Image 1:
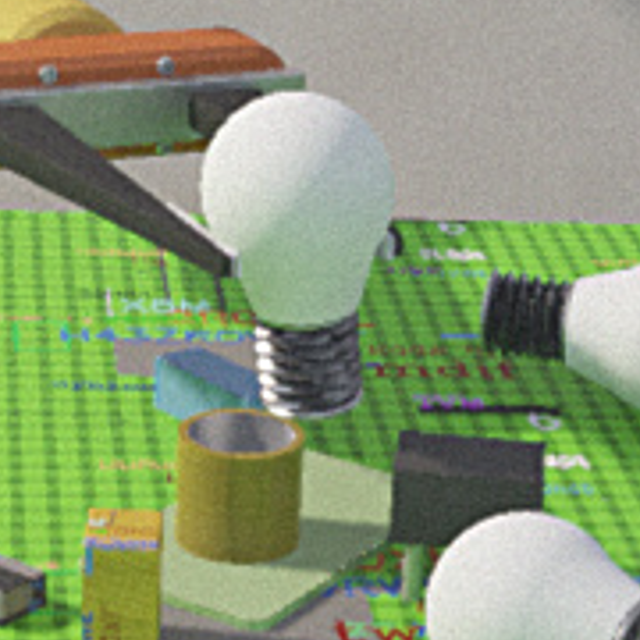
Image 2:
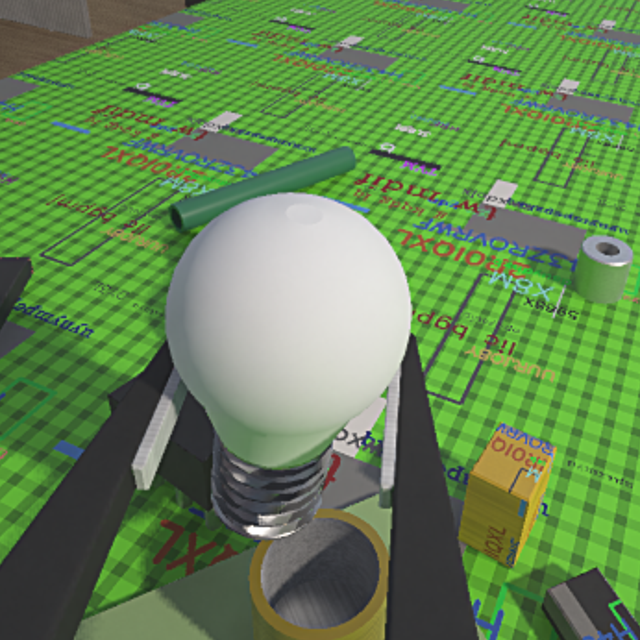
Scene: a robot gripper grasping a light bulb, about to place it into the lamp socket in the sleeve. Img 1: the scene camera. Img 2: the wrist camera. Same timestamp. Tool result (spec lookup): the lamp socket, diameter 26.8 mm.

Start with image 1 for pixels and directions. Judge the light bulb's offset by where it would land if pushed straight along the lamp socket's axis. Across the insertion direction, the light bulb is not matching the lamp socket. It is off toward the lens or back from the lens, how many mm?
Toward the lens, 3 mm.
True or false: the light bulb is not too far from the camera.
True
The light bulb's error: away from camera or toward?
Toward the camera.
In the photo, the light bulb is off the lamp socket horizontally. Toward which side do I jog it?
The left side
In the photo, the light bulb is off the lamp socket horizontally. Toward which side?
The right side
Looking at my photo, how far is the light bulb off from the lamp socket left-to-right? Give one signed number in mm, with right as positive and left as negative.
+17 mm
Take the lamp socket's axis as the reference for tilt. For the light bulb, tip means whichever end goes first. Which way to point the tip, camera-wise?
Toward the camera.
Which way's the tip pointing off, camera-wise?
Away from the camera.
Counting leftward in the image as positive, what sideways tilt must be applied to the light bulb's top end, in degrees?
-6°
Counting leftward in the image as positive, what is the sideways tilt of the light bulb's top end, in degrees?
6°
